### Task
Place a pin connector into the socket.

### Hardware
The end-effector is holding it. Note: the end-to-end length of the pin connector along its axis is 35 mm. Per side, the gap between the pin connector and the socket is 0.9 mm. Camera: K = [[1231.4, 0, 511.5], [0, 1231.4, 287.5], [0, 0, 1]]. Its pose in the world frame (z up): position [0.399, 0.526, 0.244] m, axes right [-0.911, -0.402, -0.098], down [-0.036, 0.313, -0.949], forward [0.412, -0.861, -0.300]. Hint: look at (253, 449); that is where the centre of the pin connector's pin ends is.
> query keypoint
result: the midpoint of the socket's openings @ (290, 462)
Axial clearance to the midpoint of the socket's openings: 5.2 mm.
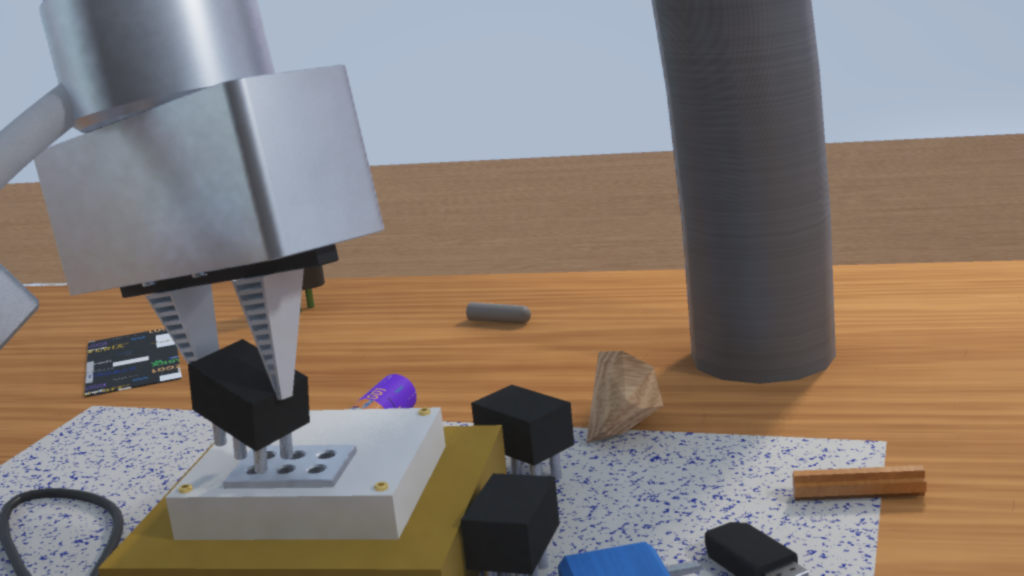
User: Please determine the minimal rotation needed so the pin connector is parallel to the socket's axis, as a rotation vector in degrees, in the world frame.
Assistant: [7, 12, 0]

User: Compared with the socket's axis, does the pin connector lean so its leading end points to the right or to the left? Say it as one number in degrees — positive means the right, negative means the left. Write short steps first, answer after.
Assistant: Leading end at (253, 449)
30 mm back along its center line: (248, 382)
If it were straight, that would be at (240, 375)
The difference has a component of 6.8 px to the right
At about 2.8 px/mm, that's 6.8 / 2.8 = 2.4 mm
Its top leans asin(2.4 / 30) = 5° that way, so its leading end points to the left
=> -5

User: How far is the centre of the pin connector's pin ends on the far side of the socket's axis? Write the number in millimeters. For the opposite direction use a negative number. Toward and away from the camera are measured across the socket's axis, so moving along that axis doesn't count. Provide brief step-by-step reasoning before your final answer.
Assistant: Leading end at (253, 449), socket at (290, 462)
Gap along the axis ≈ 5.2 mm
Pushed straight in, it lands at (255, 461)
Its miss has a component of 6.9 px further from the camera
Scale that way ≈ 1.08 px/mm
Offset = 6.9 / 1.08 = 6.4 mm
=> 6.4

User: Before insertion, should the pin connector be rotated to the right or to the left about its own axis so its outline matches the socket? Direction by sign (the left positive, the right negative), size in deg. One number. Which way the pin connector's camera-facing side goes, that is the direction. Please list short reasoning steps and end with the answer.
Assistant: Across its leading end, its midline runs from (237, 458) to (269, 440)
Matched to the socket, that would run from (246, 461) to (260, 437)
So it's rolled about 32° to the left
=> -32

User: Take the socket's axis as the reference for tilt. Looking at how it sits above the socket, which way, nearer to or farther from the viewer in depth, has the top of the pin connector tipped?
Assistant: Toward the viewer

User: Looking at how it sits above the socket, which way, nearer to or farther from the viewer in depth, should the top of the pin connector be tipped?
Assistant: Away from the viewer

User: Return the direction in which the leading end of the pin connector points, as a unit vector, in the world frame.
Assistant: [0.20, -0.13, -0.97]

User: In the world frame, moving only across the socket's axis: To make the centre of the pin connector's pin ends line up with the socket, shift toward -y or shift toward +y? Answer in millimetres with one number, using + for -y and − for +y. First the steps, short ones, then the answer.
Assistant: Move to the right ≈ 12.7 mm, along [-0.78, -0.62, 0.00]
Move further from the camera ≈ -6.4 mm, along [0.62, -0.78, 0.00]
y: 12.7 × -0.62 + -6.4 × -0.78 = -2.9 mm
=> 2.9

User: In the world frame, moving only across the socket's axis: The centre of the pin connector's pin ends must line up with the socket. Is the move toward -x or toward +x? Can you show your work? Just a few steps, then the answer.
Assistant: Move to the right ≈ 12.7 mm, along [-0.78, -0.62, 0.00]
Move further from the camera ≈ -6.4 mm, along [0.62, -0.78, 0.00]
x: 12.7 × -0.78 + -6.4 × 0.62 = -13.9 mm
=> -x

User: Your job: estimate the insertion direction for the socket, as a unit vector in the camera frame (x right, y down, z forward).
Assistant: [0.10, 0.95, 0.30]

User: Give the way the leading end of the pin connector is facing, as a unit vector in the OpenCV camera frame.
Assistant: [-0.04, 0.87, 0.49]

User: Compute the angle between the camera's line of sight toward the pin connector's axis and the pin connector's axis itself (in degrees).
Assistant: 54 deg
